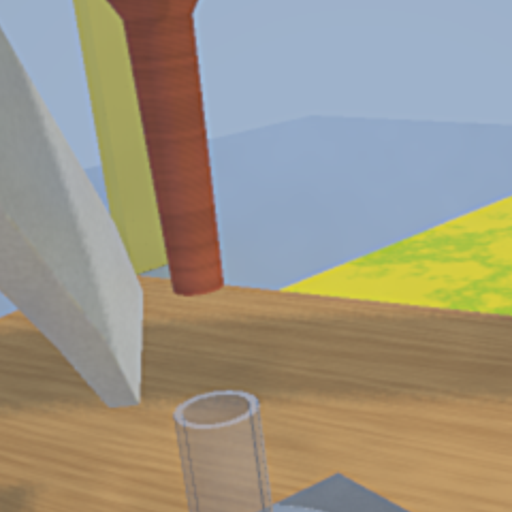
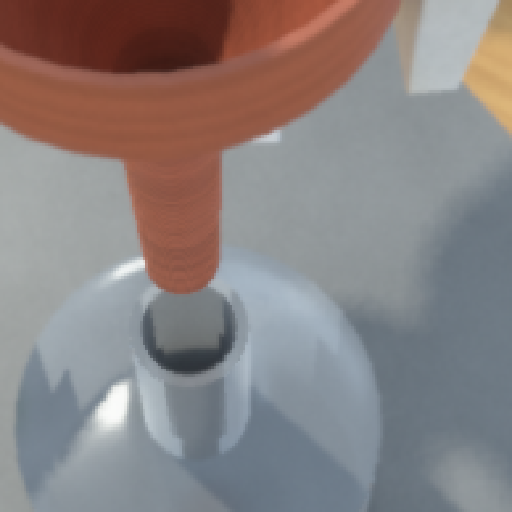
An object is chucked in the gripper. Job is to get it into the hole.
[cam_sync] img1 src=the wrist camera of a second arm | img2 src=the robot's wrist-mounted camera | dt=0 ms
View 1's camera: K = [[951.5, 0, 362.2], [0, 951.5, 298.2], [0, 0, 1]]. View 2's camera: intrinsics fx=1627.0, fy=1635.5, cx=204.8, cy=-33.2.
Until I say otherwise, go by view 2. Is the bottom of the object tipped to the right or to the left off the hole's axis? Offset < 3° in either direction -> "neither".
neither
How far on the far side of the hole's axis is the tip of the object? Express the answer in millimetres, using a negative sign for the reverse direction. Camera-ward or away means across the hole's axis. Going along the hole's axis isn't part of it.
0.0
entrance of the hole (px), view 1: (216, 408)
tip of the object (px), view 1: (198, 287)
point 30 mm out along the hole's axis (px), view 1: (189, 224)
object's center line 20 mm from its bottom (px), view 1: (178, 156)
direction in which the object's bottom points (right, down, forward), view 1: [0.09, 0.94, 0.32]
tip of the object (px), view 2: (182, 258)
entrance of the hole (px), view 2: (189, 328)
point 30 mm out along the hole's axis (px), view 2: (178, 219)
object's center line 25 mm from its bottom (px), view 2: (172, 150)
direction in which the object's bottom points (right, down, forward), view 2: [0.02, 0.53, 0.85]
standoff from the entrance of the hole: 20.2 mm
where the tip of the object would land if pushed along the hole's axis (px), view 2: (189, 328)
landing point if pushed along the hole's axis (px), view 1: (216, 408)
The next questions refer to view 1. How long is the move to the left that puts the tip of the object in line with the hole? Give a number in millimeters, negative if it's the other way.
0.0
